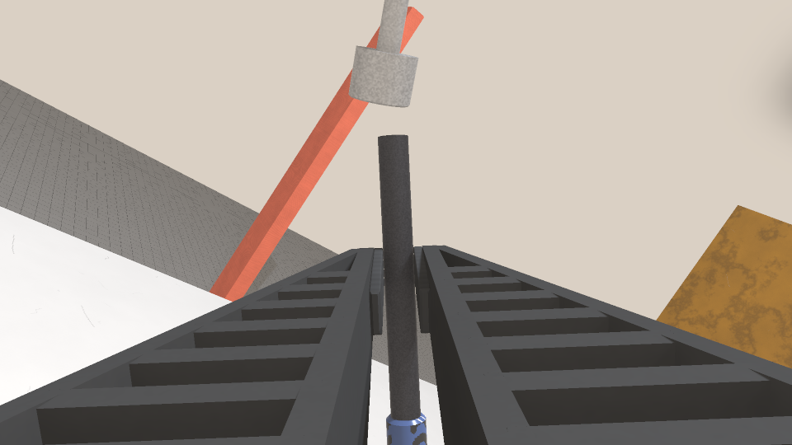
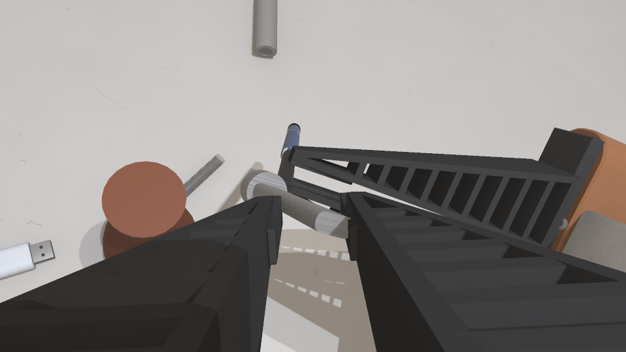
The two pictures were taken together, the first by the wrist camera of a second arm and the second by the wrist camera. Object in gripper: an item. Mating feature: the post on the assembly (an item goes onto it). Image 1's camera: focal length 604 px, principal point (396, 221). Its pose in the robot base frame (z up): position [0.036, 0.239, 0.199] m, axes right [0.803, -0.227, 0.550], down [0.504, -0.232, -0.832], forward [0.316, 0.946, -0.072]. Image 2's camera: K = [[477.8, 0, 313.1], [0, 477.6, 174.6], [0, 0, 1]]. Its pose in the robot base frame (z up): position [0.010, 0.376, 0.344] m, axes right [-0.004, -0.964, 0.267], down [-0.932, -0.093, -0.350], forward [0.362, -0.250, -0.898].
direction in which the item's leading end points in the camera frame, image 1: [-0.18, 0.94, 0.30]
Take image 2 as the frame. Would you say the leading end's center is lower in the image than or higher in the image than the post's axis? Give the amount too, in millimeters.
0.2 mm higher
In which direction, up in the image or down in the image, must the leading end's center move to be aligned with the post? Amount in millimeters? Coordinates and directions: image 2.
0.2 mm down
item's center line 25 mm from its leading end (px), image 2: (282, 200)
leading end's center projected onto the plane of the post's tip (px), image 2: (261, 183)
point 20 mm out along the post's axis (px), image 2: (281, 200)
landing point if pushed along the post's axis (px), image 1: (380, 140)
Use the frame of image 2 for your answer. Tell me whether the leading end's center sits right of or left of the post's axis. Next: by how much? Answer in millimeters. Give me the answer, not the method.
7.1 mm left
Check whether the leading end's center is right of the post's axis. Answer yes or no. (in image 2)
no
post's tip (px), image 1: (392, 136)
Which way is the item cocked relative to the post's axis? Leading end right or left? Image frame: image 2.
left
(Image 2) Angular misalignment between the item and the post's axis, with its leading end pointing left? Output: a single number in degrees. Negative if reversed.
19.1
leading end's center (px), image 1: (379, 100)
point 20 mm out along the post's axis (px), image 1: (387, 25)
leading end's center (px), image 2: (259, 189)
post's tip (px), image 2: (284, 184)
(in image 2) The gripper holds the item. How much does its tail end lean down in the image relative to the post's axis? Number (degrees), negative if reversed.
-6.6
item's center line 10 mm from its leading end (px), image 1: (388, 47)
